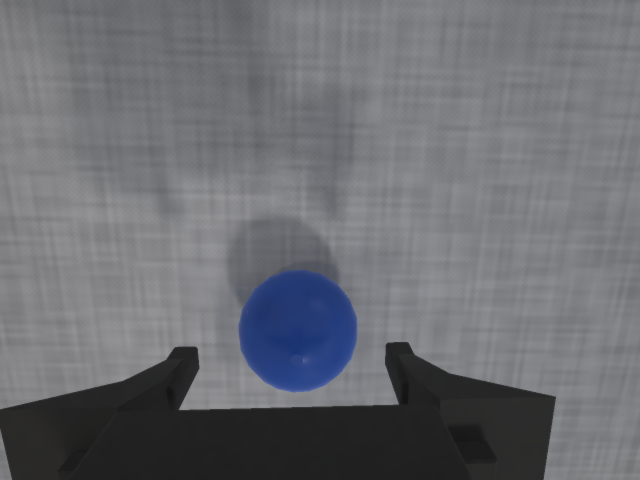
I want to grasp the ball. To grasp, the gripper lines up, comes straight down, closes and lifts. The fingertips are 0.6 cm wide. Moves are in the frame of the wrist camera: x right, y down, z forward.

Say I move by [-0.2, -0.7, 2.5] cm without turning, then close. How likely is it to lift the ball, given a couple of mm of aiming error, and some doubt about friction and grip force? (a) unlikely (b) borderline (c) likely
b

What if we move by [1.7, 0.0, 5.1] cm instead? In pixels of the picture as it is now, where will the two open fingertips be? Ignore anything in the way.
[270, 324] and [404, 322]

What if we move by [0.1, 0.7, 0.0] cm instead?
[202, 380] and [388, 376]
